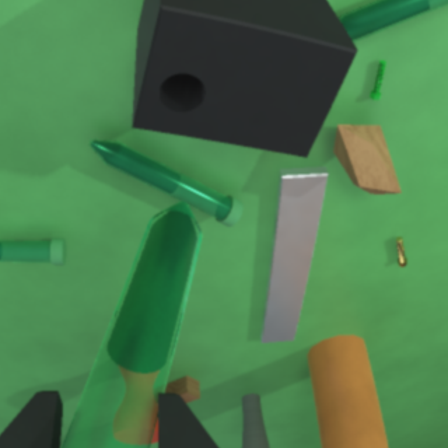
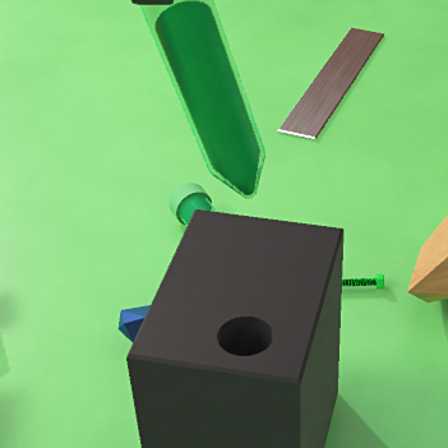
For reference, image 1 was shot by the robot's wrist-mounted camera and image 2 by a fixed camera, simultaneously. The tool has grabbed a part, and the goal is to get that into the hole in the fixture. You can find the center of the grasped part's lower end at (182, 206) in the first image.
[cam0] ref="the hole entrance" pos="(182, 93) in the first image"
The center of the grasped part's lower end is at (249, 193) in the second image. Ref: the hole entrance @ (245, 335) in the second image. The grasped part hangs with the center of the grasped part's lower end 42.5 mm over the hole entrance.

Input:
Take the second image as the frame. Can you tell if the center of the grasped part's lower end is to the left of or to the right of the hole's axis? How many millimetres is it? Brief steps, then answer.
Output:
Tip at (249, 193), hole at (245, 335)
Gap along the axis ≈ 42.5 mm
Pushed straight in, it lands at (255, 340)
Its miss has a component of 10.4 px to the right
Scale that way ≈ 4.29 px/mm
Offset = 10.4 / 4.29 = 2.4 mm
So: right, 2.4 mm

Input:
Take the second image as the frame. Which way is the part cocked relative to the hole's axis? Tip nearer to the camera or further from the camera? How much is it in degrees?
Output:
further, 11 degrees

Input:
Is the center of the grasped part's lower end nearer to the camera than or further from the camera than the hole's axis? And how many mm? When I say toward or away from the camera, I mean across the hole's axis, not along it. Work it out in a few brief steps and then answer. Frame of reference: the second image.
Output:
The second image: tip at (249, 193), hole at (245, 335)
The first image: tip at (182, 206), hole at (182, 93)
Let g be the gap along the axis, d the offset away from the second image's camera, and s the offset to the right in the second image
s ≈ 2.4 mm
In the second image it looks 29.1 mm out along the axis: 0.71 g + 0.7 d - 0.01 s = 29.1
In the first image it looks -1.7 mm across the axis (right is positive): 1.0 d - 0.02 s = -1.7
Solving: g = 42.6 mm, d = -1.7 mm
So: nearer, 1.7 mm

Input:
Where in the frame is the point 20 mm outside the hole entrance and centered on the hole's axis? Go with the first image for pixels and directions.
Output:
(185, 136)

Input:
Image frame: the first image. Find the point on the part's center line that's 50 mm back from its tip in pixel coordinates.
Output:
(129, 376)

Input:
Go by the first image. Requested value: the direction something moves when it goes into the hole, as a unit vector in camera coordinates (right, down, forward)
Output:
[0.00, -0.70, 0.72]

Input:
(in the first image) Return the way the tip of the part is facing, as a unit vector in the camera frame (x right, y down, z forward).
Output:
[0.21, -0.52, 0.83]

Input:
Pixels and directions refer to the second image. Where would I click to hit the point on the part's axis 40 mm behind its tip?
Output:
(192, 43)

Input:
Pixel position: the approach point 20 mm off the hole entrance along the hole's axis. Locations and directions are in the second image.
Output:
(241, 271)

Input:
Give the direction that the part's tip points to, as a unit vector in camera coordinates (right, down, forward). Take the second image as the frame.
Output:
[0.19, 0.56, 0.81]

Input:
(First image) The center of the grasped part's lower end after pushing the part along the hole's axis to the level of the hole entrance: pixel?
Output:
(176, 100)
